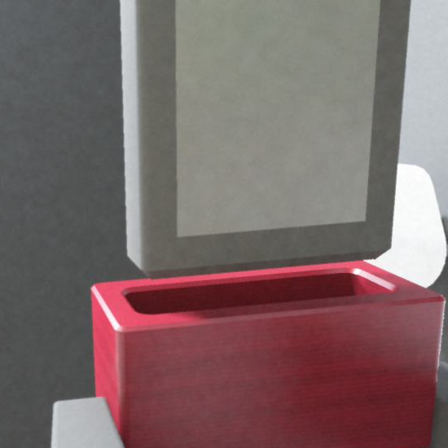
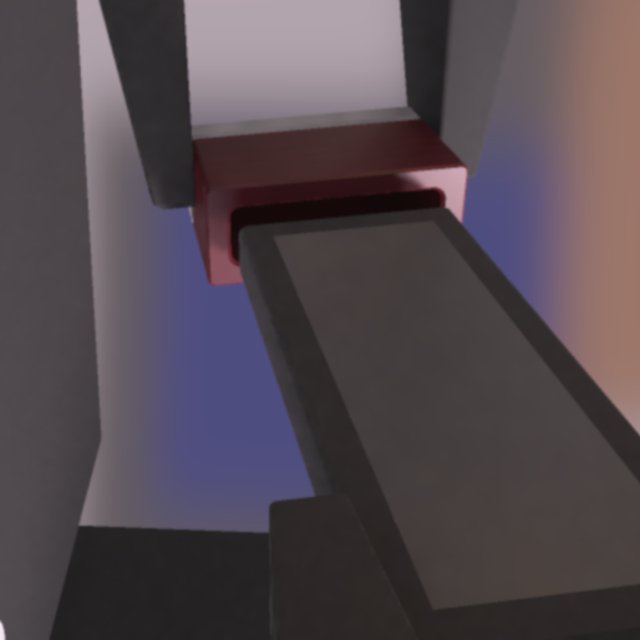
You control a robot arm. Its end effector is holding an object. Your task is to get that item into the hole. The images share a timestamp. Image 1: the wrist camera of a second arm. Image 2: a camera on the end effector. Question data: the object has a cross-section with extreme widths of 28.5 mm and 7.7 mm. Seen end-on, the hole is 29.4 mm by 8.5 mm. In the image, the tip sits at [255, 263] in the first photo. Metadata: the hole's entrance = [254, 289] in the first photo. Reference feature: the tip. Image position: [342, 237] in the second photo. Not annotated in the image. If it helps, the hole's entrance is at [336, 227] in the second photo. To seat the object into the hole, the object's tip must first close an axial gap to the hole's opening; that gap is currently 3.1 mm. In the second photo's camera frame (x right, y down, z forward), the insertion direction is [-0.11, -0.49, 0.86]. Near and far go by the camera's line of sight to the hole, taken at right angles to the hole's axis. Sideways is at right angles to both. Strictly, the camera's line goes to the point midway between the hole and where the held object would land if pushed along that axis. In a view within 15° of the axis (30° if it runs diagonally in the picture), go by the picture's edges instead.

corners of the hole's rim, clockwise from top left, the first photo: [122, 289], [352, 267], [399, 289], [140, 314]
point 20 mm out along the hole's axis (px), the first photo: [258, 115]
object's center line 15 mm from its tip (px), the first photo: [258, 132]
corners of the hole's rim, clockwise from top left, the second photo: [230, 209], [443, 189], [438, 244], [231, 264]
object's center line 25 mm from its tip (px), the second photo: [400, 339]
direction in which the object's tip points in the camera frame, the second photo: [-0.11, -0.49, 0.86]
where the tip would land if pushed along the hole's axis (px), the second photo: [336, 227]
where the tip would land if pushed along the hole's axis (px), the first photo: [254, 289]

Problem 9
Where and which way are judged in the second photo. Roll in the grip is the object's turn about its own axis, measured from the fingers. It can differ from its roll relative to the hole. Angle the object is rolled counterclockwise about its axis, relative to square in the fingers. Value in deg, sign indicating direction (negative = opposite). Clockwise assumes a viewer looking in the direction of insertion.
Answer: 0.0
